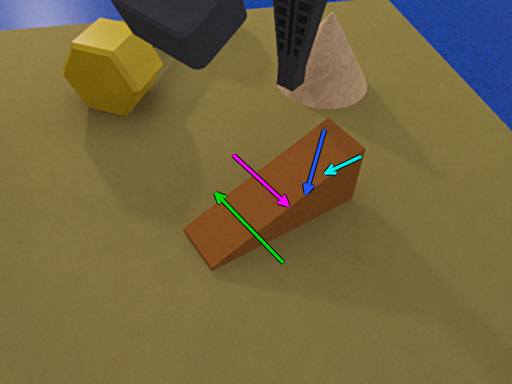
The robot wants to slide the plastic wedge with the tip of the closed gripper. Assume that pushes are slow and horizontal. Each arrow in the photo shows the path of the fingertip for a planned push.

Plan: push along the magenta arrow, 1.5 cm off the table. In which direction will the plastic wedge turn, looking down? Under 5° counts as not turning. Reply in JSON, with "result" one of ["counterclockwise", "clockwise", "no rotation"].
{"result": "counterclockwise"}
